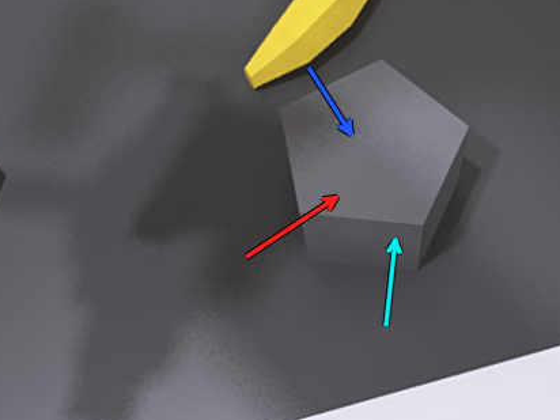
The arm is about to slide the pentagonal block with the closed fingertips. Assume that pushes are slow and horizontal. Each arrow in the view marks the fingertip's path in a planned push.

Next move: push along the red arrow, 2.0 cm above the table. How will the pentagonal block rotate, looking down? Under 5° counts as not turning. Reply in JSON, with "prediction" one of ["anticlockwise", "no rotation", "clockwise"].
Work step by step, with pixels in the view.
The push goes from [247, 256] to [335, 197].
In the view, it goes mostly right.
The center of mass is at [371, 173].
The push's line passes through the center of mass.
Pushing right, through the center of mass, slides it with almost no turn.
Answer: {"prediction": "no rotation"}
